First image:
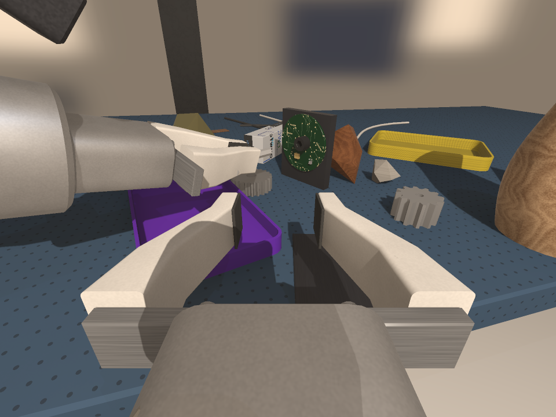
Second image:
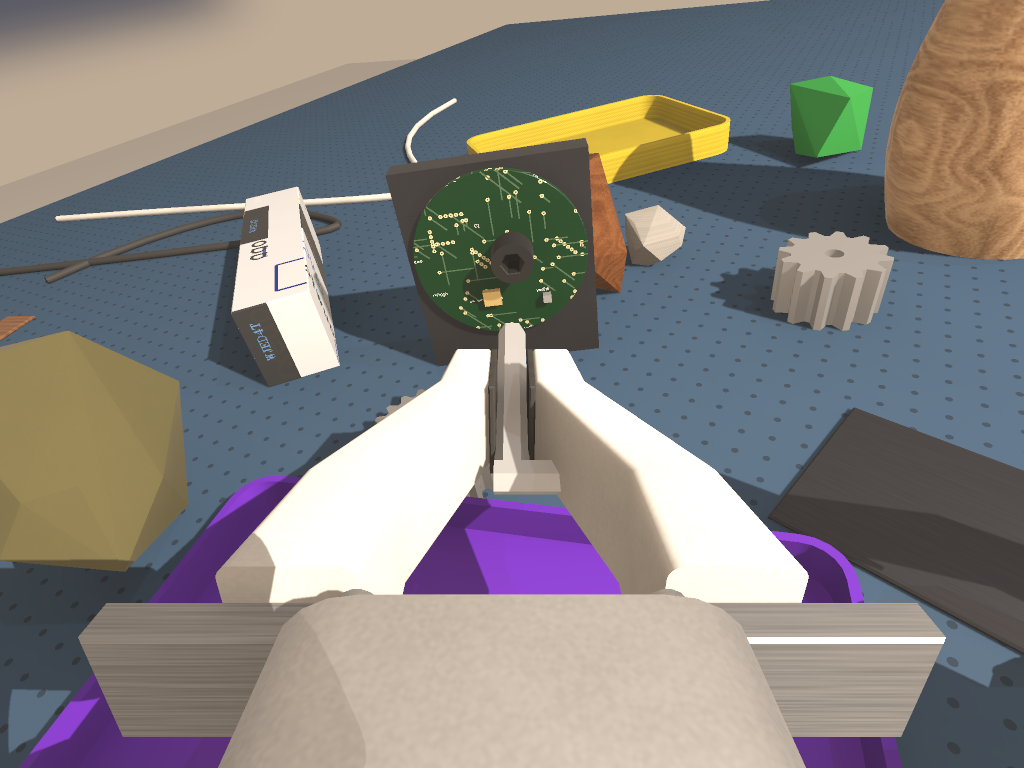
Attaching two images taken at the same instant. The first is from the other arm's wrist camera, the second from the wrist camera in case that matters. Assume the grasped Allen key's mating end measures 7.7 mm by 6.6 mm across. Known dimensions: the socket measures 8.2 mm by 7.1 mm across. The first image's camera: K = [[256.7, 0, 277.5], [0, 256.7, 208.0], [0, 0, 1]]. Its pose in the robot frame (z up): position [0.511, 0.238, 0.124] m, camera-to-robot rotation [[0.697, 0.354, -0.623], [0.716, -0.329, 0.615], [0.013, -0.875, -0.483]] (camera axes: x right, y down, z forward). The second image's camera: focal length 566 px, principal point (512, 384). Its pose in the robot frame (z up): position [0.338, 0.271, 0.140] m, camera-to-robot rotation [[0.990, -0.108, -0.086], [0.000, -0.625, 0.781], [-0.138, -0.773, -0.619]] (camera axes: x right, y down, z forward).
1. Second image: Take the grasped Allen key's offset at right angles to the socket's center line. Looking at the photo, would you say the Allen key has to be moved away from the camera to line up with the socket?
Yes

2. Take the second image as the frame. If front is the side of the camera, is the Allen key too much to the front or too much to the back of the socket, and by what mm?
Too much to the front, 0.7 mm.

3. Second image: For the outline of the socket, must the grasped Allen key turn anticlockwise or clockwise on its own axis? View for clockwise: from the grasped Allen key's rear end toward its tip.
Anticlockwise
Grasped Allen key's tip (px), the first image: (269, 151)
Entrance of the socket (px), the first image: (299, 144)
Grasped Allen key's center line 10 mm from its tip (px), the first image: (262, 153)
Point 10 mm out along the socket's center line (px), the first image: (292, 145)
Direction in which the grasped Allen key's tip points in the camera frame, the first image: [0.72, -0.33, 0.62]
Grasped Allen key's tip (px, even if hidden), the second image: (511, 331)
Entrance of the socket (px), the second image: (512, 264)
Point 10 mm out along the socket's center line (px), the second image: (512, 277)
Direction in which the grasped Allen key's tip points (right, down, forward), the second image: [0.00, -0.62, 0.78]
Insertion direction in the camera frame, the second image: [0.00, -0.62, 0.78]
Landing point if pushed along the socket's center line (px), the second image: (511, 262)
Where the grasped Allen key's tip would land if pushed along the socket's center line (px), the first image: (299, 143)

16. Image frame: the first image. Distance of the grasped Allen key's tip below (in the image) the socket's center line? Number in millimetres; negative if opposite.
-0.6

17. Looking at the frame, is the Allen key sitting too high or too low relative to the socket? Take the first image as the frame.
Too high
